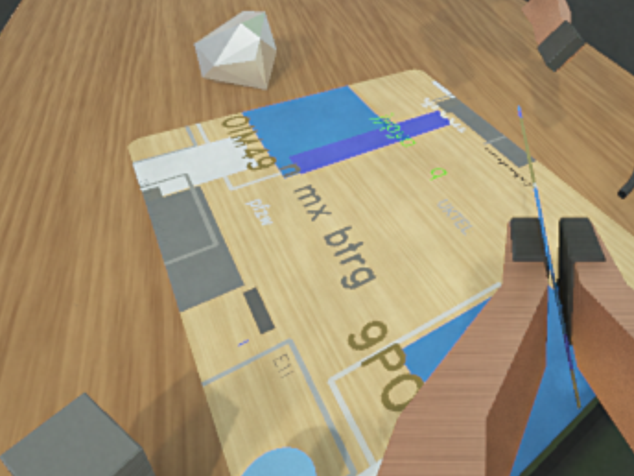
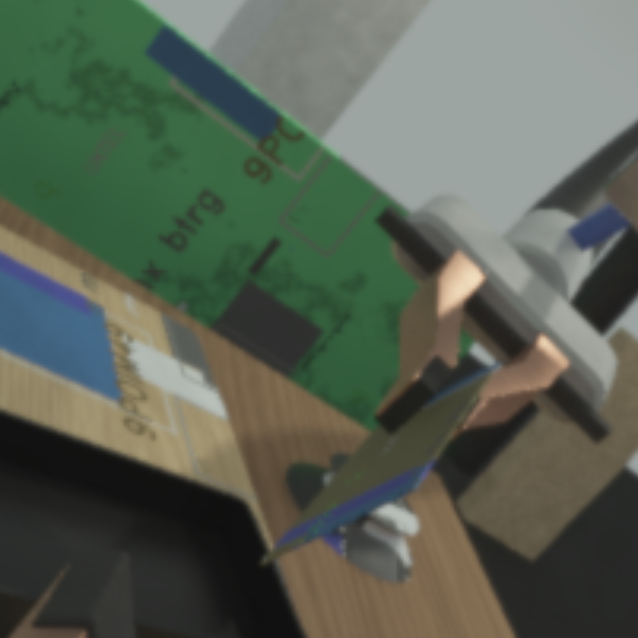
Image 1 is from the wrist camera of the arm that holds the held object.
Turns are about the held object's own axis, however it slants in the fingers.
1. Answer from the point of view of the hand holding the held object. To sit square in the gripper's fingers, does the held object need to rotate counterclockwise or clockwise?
clockwise
